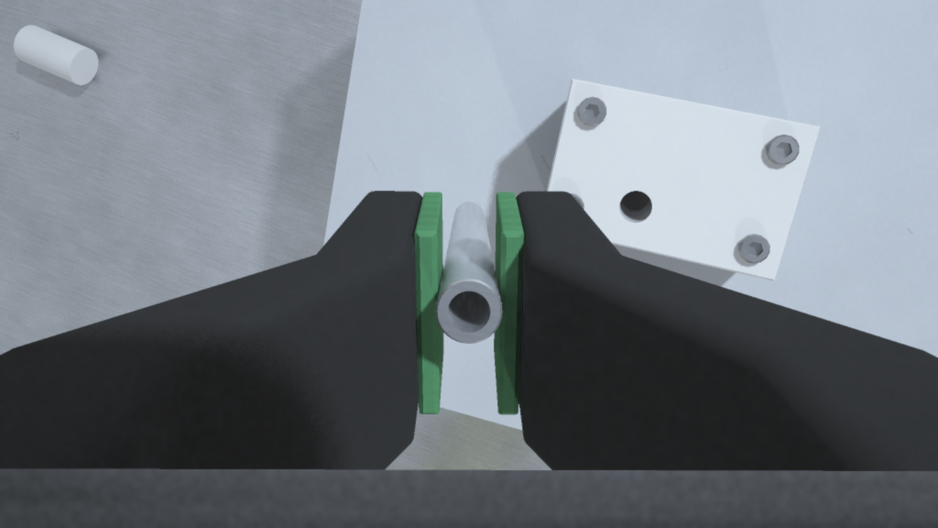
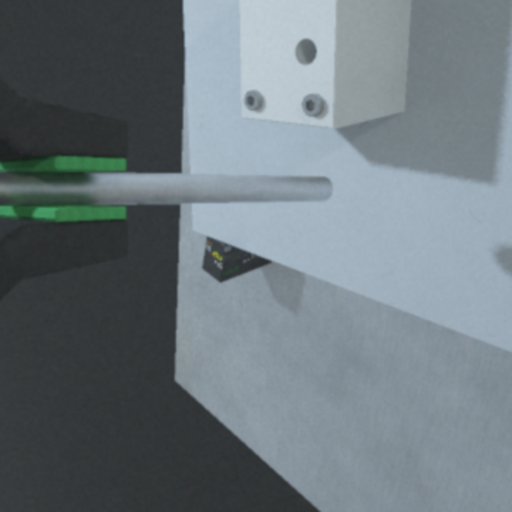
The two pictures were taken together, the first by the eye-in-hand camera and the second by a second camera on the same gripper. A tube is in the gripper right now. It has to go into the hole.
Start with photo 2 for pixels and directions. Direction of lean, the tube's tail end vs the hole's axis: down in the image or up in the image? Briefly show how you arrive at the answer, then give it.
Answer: Tip at (322, 188)
50 mm back along its center line: (150, 188)
If it were straight, that would be at (156, 242)
The difference has a component of 53.3 px up in the image
At about 4.98 px/mm, that's 53.3 / 4.98 = 10.7 mm
Its tail end leans asin(10.7 / 50) = 12° that way, so its tip points down in the image
Final answer: Up
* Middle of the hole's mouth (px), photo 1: (635, 206)
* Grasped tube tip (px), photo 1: (469, 216)
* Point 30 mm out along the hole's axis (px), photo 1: (636, 224)
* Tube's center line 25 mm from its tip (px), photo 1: (469, 232)
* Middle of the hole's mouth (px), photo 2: (305, 51)
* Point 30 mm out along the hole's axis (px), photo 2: (212, 65)
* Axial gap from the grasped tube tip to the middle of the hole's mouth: 4.3 mm
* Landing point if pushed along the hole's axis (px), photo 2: (333, 185)
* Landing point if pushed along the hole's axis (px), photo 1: (473, 214)
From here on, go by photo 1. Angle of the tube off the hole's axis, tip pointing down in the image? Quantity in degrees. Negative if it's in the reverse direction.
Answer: 0
